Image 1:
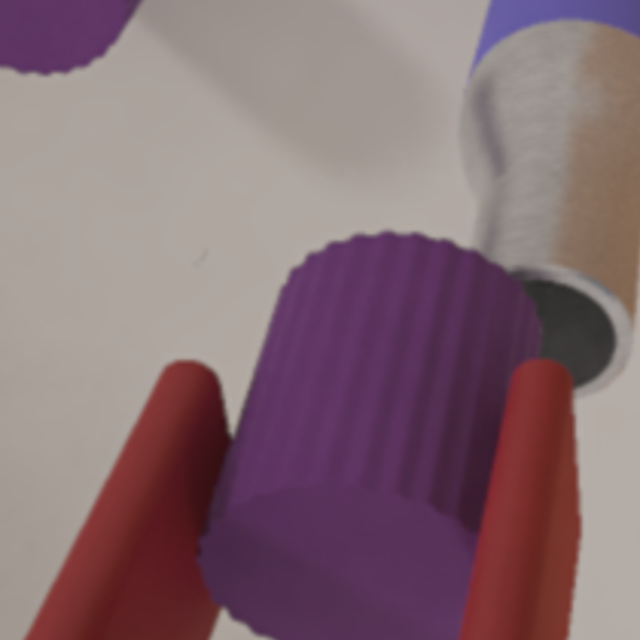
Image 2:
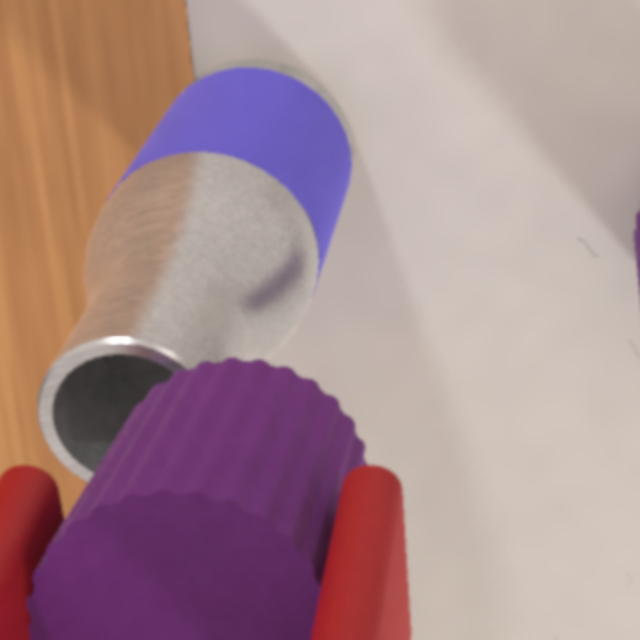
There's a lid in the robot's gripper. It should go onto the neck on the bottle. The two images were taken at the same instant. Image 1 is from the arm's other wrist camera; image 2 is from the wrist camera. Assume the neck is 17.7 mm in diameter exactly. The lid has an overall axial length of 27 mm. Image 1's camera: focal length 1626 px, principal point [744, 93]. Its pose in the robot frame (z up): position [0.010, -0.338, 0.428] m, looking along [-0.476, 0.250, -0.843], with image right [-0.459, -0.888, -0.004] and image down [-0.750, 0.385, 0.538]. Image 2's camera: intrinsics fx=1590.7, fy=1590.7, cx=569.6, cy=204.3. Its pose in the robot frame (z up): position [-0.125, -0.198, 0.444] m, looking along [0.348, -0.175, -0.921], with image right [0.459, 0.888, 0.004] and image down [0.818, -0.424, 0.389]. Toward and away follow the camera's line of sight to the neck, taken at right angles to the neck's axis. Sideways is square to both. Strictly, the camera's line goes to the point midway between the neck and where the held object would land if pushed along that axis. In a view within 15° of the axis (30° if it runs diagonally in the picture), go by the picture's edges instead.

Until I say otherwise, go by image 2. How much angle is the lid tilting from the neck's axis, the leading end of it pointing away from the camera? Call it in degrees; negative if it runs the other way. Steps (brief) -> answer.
If it were straight, the lid would be seen about 34° from end-on
It's seen about 28° from end-on
Its back end leans 34 - 28 = 6° nearer to the camera, so its leading end points further from the camera
Answer: 6
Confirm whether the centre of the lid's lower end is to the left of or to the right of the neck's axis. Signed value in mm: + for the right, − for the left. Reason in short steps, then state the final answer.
Leading end at [243, 475], neck at [127, 419]
Gap along the axis ≈ 3.2 mm
Pushed straight on, it lands at [249, 457]
Its miss has a component of 128.0 px to the right
Scale that way ≈ 10.34 px/mm
Offset = 128.0 / 10.34 = 12.4 mm
Answer: 12.4
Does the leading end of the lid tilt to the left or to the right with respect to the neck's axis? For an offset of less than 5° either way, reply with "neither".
neither
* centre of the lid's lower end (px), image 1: [410, 325]
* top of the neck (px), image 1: [541, 338]
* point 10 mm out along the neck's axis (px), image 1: [529, 411]
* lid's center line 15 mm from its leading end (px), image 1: [380, 454]
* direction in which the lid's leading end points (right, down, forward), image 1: [0.01, -0.63, 0.78]
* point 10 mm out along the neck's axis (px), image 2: [99, 475]
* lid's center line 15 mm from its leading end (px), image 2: [211, 551]
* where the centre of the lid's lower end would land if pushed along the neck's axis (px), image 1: [416, 303]
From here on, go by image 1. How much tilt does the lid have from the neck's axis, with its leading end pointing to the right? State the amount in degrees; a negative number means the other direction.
-1
